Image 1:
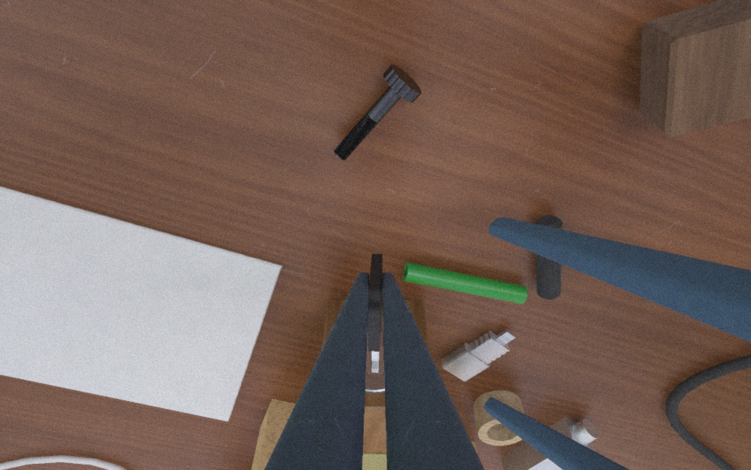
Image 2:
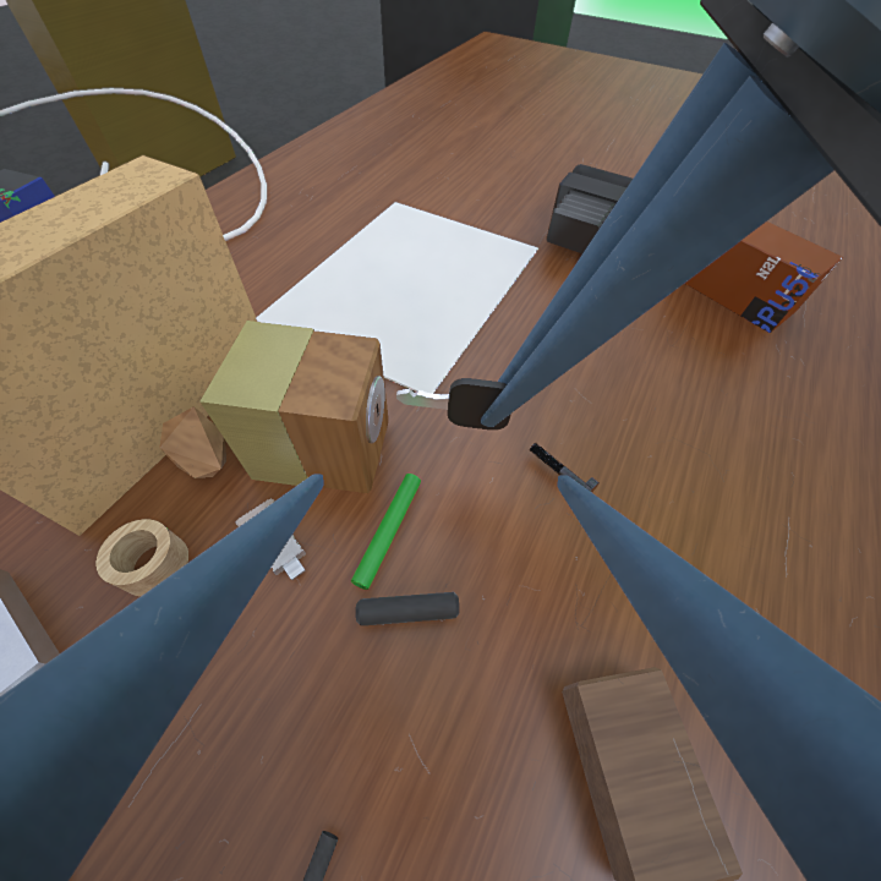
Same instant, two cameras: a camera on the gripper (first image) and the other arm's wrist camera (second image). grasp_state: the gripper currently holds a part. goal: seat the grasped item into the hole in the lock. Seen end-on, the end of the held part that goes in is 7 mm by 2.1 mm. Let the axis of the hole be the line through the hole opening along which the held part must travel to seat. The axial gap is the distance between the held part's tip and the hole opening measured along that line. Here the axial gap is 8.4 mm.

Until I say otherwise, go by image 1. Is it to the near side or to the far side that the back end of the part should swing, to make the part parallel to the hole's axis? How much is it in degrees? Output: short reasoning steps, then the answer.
Leading end at (375, 369)
30 mm back along its center line: (375, 304)
If it were straight, that would be at (375, 304)
The difference has a component of 0.0 px to the near side
At about 2.45 px/mm, that's 0.0 / 2.45 = 0.0 mm
Its back end leans asin(0.0 / 30) = 0° that way
Final answer: 0 degrees
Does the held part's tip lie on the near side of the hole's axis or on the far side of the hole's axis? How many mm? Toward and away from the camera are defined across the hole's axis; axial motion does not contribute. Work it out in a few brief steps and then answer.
Image 1: leading end at (375, 369), hole at (374, 359)
Image 2: leading end at (397, 395), hole at (377, 410)
Let g be the gap along the axis, d the offset away from image 1's camera, and s the offset to the right in image 1
s ≈ 0.3 mm
In image 1 it looks -3.4 mm out along the axis: 0.63 g + 0.78 d = -3.4
In image 2 it looks 6.5 mm out along the axis: 0.98 g + 0.16 d - 0.12 s = 6.5
Solving: g = 8.5 mm, d = -11.2 mm
Final answer: 11.2 mm to the near side
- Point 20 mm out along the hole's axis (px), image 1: (374, 320)
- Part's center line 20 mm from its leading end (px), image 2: (450, 401)
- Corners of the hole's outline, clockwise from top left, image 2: (377, 402), (379, 413), (377, 418), (376, 406)
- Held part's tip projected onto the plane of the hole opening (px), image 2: (374, 392)
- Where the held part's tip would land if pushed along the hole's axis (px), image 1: (375, 385)
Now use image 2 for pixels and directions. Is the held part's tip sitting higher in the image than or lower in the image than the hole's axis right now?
Higher
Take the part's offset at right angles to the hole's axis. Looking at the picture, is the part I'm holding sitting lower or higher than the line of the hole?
higher
